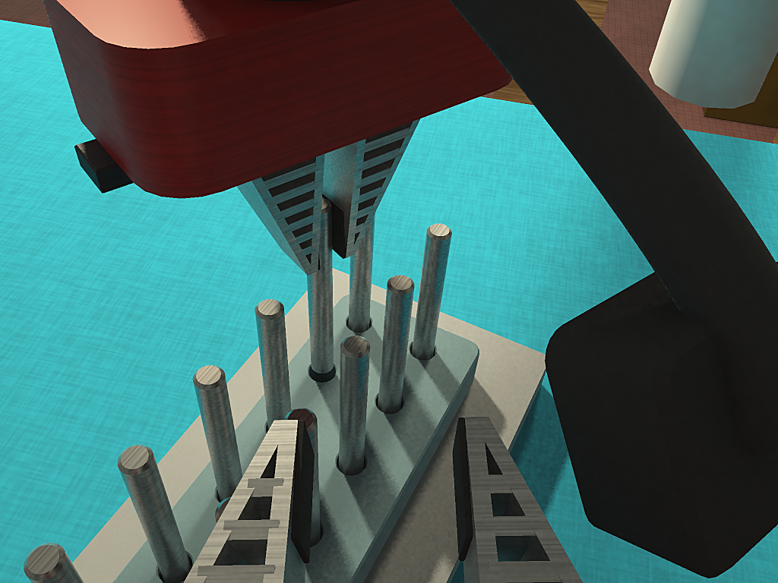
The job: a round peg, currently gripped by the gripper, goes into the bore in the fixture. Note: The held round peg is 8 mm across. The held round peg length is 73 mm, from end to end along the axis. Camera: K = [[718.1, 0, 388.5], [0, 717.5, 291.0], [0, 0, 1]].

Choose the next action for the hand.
It's lined up and straight, so guide it straight in.
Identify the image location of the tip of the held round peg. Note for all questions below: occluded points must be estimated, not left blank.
(322, 366)
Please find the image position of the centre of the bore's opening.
(322, 370)
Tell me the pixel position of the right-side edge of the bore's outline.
(335, 370)
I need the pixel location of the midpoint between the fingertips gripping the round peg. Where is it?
(318, 251)
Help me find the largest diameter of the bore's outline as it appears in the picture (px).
27 px
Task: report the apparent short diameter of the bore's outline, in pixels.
21 px
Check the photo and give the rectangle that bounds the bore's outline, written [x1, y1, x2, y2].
[308, 360, 335, 381]
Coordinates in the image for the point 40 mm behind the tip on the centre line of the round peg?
(320, 286)
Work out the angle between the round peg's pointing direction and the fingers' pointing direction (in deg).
4°
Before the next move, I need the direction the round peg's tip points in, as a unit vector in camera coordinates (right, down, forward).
[-0.05, 0.70, 0.71]
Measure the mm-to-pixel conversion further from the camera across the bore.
2.2
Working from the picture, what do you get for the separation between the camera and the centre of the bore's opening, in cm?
25.9 cm
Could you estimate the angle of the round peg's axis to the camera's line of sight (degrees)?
39°
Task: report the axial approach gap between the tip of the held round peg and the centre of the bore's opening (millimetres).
2.5 mm
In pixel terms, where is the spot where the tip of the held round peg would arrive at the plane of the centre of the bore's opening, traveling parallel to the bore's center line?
(322, 370)
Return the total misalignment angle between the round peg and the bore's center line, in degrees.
1°
